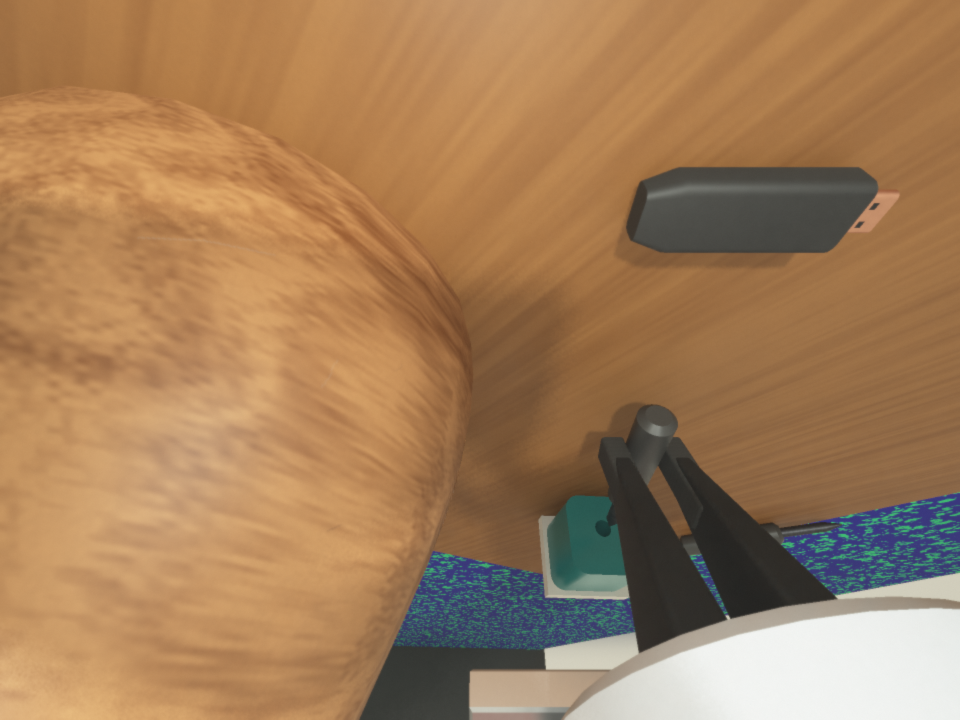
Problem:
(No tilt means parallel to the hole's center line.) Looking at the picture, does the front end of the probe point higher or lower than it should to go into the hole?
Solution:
lower
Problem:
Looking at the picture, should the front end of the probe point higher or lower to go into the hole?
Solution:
higher
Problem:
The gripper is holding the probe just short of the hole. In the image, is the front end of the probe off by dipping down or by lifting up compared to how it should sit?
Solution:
down
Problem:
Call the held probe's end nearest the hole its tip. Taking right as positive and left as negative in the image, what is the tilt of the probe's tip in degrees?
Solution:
10°
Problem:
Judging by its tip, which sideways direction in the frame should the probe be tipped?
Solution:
Left
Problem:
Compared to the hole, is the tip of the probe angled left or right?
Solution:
Right.
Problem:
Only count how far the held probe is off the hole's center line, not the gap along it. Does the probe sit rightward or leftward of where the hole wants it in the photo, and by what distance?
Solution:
Leftward, 1.5 mm
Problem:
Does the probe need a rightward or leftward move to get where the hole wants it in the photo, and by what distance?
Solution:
Rightward, 1.5 mm
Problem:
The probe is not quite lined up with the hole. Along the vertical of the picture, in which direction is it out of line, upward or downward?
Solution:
Downward
